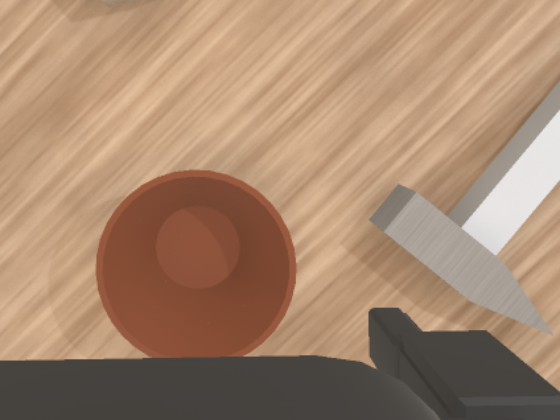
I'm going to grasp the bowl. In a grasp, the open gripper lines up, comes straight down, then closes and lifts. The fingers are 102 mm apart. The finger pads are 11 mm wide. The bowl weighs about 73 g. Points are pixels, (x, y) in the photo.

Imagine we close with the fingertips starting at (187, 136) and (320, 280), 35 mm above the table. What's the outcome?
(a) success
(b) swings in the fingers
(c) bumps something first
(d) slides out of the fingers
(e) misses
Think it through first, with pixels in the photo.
Way in: clear.
The fingers overlap it by 9 mm from their tips.
They meet a corner or a slope.
That's too steep for friction to hold.
Answer: d
